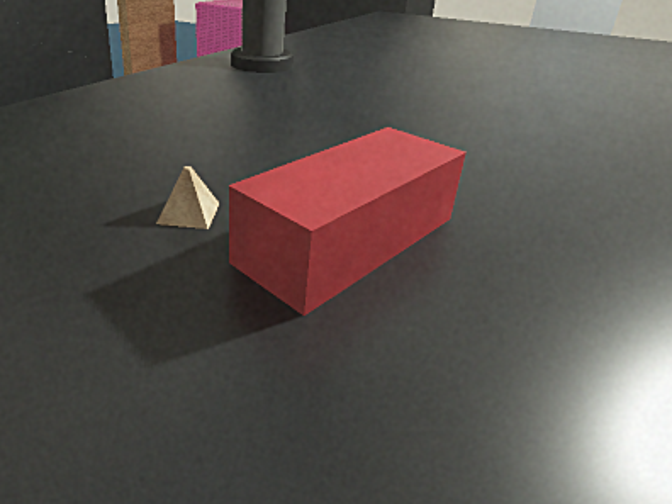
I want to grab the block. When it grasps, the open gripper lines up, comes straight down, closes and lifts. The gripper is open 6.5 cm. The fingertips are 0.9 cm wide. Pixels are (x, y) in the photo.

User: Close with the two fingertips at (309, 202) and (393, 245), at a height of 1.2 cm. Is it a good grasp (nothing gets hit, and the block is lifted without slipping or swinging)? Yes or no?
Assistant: Yes
